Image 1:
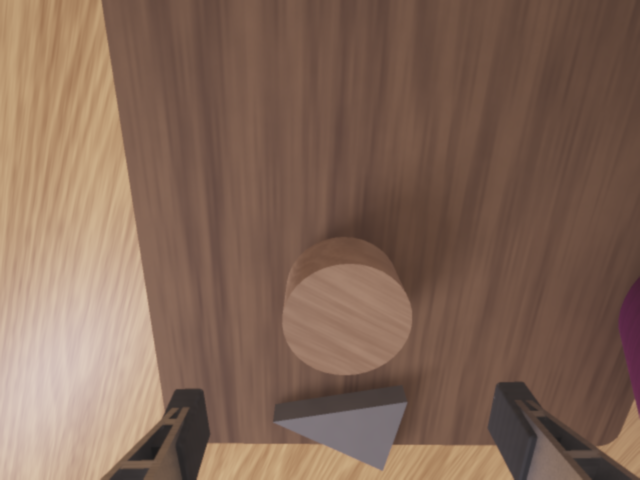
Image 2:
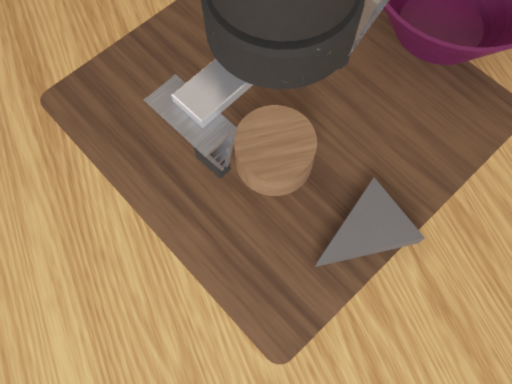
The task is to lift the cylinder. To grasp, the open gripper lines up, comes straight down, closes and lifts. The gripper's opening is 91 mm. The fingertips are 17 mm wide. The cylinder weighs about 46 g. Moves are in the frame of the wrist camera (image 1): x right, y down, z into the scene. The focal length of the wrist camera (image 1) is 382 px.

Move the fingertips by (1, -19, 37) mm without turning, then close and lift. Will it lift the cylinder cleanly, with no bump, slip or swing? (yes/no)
no

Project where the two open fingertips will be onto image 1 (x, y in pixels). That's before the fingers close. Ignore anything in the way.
(235, 327) and (454, 323)

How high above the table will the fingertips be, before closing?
37 mm

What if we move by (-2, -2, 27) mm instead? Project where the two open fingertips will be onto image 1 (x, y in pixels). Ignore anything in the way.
(223, 375) and (455, 371)

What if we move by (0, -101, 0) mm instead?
(207, 95) and (490, 91)

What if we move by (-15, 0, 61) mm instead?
(214, 354) and (403, 350)

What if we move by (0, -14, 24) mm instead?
(225, 348) and (463, 343)

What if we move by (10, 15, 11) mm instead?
(245, 440) and (505, 434)

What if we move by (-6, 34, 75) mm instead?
(239, 412) and (414, 408)

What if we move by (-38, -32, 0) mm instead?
(87, 311) and (371, 306)

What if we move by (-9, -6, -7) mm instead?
(170, 403) and (470, 396)
